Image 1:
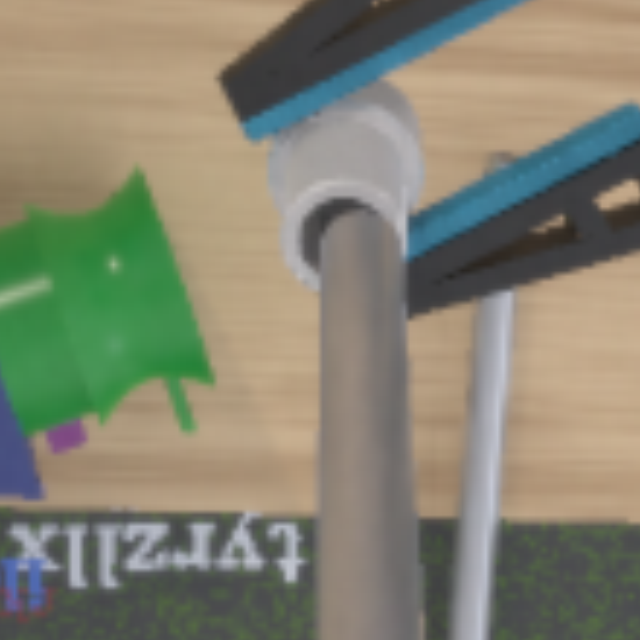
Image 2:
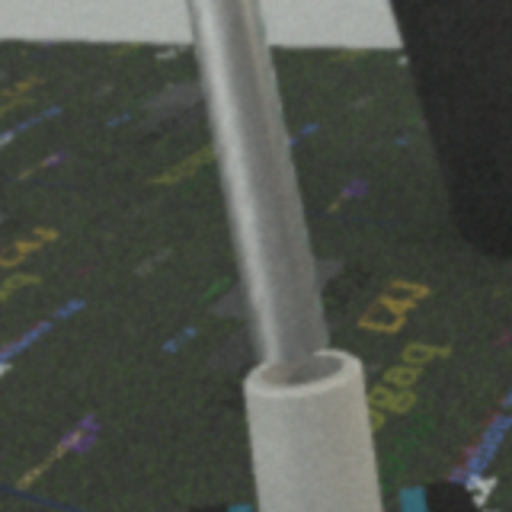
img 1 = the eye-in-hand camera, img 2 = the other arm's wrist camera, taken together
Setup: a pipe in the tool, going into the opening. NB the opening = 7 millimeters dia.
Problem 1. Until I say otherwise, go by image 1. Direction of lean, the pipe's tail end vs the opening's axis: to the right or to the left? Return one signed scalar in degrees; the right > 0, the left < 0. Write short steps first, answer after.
Leading end at [361, 248]
30 mm back along its center line: [365, 443]
If it were straight, that would be at [359, 414]
The difference has a component of 7.1 px to the right
At about 15.3 px/mm, that's 7.1 / 15.3 = 0.5 mm
Its tail end leans asin(0.5 / 30) = 1° that way, so its leading end points to the left
Final answer: 1
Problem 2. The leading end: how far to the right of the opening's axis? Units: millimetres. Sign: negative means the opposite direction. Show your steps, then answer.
Leading end at [361, 248], opening at [343, 240]
Gap along the axis ≈ 2.0 mm
Pushed straight in, it lands at [361, 238]
Its miss has a component of 17.6 px to the right
Scale that way ≈ 13.1 px/mm
Offset = 17.6 / 13.1 = 1.3 mm
Final answer: 1.3
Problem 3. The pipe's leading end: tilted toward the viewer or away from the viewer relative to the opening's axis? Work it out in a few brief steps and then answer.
Leading end at [361, 248]
30 mm back along its center line: [365, 443]
If it were straight, that would be at [359, 414]
The difference has a component of 29.5 px away from the viewer
At about 13.92 px/mm, that's 29.5 / 13.92 = 2.1 mm
Its tail end leans asin(2.1 / 30) = 4° that way, so its leading end points toward the viewer
Final answer: toward
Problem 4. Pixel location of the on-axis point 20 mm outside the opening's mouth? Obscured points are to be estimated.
[340, 343]
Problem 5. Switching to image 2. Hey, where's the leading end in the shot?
[292, 349]
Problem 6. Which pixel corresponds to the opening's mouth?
[302, 369]
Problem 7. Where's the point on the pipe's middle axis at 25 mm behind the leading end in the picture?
[231, 43]
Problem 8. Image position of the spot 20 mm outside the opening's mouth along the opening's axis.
[268, 121]
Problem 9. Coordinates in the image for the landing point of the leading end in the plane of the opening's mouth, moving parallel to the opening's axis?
[295, 375]
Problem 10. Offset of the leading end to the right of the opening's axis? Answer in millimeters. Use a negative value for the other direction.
-0.6
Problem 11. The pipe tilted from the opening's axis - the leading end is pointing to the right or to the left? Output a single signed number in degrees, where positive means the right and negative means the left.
4
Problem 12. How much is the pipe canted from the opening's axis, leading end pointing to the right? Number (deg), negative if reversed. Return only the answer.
4
